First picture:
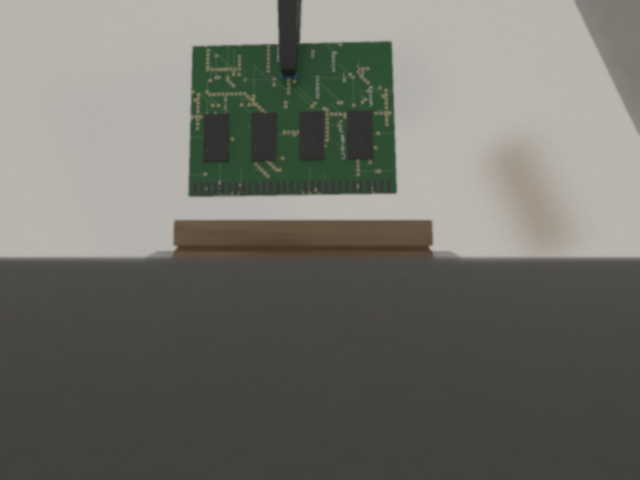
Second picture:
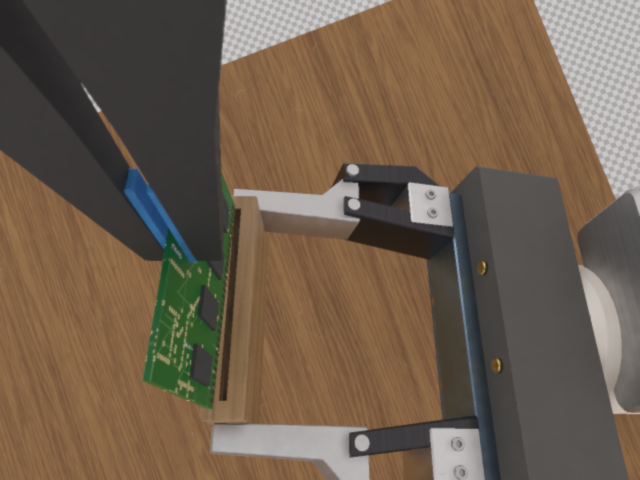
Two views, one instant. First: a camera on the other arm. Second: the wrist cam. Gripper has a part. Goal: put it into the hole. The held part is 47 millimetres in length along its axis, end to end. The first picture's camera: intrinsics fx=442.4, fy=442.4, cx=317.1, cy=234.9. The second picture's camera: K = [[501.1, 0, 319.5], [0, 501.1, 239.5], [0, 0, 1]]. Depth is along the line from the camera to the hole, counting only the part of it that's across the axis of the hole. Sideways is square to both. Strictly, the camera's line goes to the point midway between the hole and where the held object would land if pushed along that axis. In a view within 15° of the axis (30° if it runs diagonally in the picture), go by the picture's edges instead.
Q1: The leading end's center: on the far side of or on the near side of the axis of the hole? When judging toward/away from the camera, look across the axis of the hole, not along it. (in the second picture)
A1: Near side
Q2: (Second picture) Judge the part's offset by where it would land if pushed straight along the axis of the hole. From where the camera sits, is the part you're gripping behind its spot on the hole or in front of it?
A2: In front
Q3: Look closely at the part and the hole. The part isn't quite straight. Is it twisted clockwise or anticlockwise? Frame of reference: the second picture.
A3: clockwise
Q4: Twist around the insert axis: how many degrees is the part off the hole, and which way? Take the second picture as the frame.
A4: 2°, clockwise
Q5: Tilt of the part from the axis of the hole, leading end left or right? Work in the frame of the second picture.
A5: Right
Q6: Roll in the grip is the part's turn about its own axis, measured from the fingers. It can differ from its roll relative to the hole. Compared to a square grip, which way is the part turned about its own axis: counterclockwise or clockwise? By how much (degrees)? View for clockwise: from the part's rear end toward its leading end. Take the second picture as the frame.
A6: 2° clockwise
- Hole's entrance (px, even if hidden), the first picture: (303, 222)
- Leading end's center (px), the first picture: (292, 195)
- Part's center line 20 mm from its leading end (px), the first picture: (292, 128)
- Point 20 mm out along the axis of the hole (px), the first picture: (303, 153)
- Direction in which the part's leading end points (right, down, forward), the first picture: [0.01, 0.99, -0.13]
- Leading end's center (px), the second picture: (222, 298)
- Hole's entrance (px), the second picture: (230, 296)
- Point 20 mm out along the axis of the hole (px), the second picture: (218, 272)
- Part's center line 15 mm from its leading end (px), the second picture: (209, 281)
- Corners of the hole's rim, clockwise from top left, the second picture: (234, 209), (241, 209), (226, 399), (218, 399)
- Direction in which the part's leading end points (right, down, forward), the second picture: [0.04, 0.42, 0.91]
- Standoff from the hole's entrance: 8.0 mm
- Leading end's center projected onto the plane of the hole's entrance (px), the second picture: (227, 307)
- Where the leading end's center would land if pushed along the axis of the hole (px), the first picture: (292, 222)
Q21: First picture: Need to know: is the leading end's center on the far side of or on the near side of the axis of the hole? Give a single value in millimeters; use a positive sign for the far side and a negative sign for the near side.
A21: 1.0
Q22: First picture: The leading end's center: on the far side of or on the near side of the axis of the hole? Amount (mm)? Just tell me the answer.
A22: 1.0 mm to the far side
